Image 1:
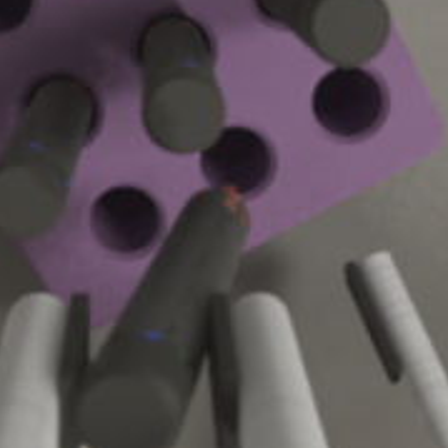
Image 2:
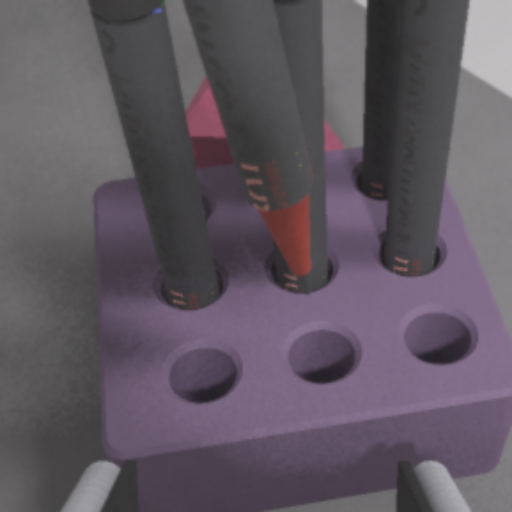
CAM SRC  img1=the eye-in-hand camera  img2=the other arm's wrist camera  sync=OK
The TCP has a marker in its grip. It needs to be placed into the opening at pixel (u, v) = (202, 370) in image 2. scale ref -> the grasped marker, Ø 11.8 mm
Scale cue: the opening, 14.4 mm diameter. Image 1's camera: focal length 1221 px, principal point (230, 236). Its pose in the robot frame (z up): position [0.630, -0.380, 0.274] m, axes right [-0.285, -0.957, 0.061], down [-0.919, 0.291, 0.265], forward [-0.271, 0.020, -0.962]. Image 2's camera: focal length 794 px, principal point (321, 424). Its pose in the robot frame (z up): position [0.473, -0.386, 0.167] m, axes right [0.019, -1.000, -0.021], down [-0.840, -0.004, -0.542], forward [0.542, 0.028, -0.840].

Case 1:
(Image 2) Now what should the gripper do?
Tilt the marker's rear end 9° to the right and 4° toward the viewer, pivoting on its leading end. Shift the marker 23.2 mm to the left. Then slide it straight in.
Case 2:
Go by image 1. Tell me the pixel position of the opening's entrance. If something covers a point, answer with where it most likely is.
(124, 221)
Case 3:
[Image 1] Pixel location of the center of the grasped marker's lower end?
(230, 187)
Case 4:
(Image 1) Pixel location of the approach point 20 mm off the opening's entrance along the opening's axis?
(122, 248)
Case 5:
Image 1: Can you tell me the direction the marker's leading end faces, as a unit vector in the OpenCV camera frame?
[0.10, -0.27, 0.96]
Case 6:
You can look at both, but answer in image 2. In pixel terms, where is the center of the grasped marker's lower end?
(307, 292)
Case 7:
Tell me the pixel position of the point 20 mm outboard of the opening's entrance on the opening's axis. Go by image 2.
(186, 307)
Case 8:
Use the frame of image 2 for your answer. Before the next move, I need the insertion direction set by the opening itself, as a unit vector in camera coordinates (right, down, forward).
[0.02, 0.54, 0.84]
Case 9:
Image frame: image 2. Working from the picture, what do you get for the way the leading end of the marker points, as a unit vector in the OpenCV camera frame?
[0.18, 0.57, 0.80]
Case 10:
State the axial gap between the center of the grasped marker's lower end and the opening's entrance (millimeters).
18.7
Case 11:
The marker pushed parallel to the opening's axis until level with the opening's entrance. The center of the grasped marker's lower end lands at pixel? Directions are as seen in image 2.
(310, 352)
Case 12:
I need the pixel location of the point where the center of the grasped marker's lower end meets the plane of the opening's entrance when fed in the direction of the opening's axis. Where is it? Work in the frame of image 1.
(224, 166)
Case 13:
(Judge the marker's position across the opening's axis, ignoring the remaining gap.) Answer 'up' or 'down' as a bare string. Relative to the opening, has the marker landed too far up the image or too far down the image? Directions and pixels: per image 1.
up
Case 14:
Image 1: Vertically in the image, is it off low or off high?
High
